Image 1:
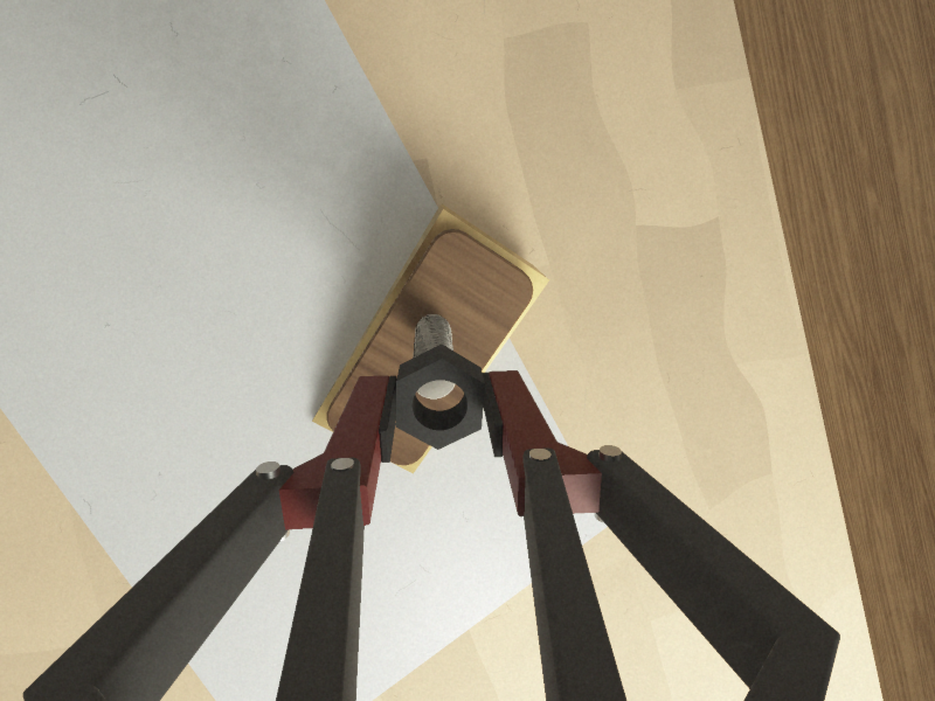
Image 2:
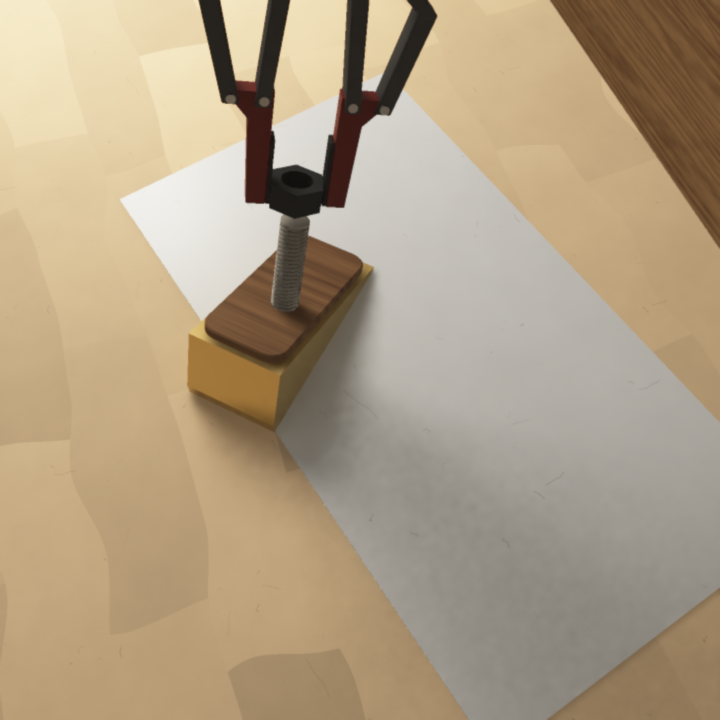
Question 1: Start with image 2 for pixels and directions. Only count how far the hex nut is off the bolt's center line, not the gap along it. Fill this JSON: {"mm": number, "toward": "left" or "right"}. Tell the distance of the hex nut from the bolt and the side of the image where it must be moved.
{"mm": 1.7, "toward": "right"}

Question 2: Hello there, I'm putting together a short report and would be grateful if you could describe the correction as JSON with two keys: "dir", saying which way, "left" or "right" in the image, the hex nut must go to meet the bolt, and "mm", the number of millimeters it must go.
{"dir": "right", "mm": 1.7}

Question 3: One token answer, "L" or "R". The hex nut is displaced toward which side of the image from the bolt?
L

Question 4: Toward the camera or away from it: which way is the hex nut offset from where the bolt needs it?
Toward
